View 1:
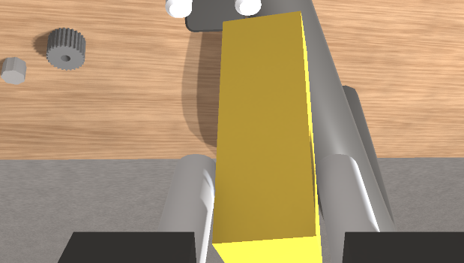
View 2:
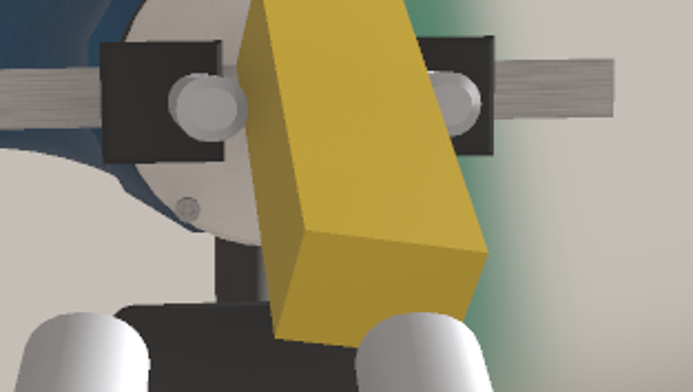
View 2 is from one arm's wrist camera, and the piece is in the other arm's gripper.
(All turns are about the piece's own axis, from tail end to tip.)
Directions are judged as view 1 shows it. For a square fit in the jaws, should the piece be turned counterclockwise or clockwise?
Clockwise
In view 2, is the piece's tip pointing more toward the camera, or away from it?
Toward
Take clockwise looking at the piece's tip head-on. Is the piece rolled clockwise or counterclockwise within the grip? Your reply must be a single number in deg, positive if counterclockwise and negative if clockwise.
-10
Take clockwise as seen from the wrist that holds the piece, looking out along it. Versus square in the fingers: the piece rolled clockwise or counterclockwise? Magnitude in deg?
10 degrees counterclockwise
